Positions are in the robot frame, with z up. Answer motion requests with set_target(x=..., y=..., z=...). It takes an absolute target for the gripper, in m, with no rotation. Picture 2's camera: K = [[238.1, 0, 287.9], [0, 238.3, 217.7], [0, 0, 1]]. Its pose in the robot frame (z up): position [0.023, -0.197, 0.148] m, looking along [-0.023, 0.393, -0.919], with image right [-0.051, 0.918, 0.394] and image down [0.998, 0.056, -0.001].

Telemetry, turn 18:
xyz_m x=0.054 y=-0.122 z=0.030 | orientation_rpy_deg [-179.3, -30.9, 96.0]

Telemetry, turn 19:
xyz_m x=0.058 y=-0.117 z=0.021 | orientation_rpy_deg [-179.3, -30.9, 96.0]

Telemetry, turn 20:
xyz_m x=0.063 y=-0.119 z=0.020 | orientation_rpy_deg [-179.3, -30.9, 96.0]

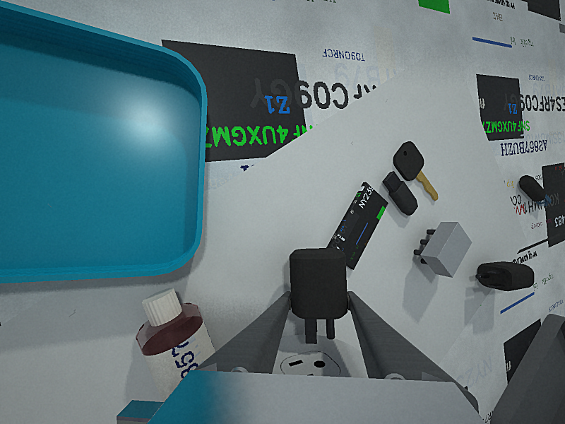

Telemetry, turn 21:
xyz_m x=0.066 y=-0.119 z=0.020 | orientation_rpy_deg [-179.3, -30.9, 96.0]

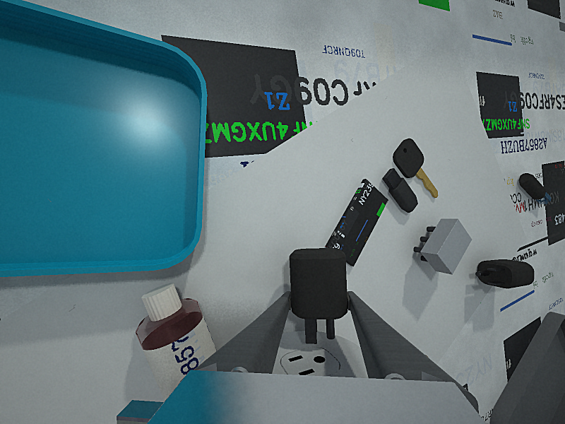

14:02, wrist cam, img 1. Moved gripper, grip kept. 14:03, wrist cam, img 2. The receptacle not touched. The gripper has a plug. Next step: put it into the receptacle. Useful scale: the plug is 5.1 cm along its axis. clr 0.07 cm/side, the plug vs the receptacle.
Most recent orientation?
[-179.3, -30.9, 96.0]
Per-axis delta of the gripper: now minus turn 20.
x=0.003 y=0.000 z=0.000
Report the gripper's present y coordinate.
-0.119
